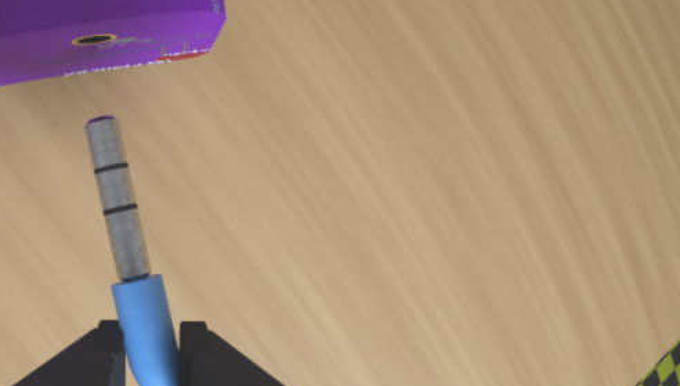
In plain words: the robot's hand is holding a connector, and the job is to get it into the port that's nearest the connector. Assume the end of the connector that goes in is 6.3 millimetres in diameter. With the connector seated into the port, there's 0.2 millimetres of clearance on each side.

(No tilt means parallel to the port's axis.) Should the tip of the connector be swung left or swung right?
It should be swung right.
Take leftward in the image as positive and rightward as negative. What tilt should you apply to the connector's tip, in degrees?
-5°
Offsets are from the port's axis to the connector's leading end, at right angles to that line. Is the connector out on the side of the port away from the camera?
No
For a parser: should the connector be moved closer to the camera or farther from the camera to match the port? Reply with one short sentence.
It should be moved farther from the camera.
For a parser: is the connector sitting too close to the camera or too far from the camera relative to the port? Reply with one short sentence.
It is too close to the camera.
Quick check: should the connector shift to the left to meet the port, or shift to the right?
It should shift to the right.
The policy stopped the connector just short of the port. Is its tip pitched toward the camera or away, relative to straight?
Its tip is pitched away from the camera.
